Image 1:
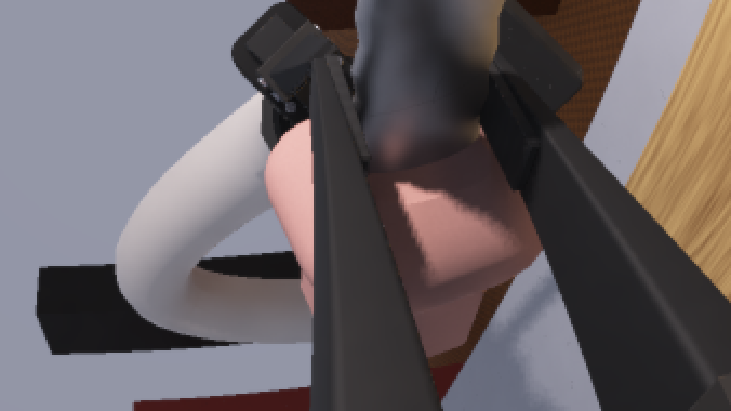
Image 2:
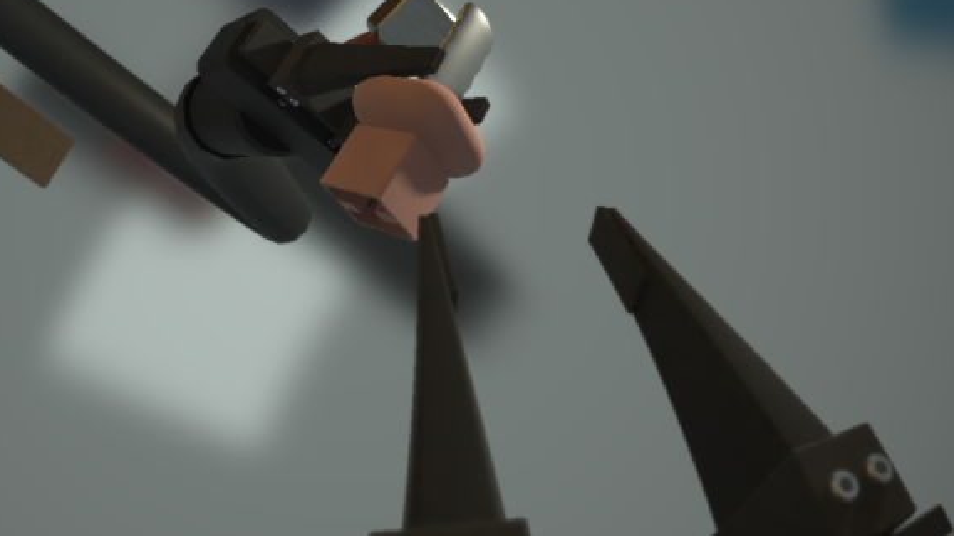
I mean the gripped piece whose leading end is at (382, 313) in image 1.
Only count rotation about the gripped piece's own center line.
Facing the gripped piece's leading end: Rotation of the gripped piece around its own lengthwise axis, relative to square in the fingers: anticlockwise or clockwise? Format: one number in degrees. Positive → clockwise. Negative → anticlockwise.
12
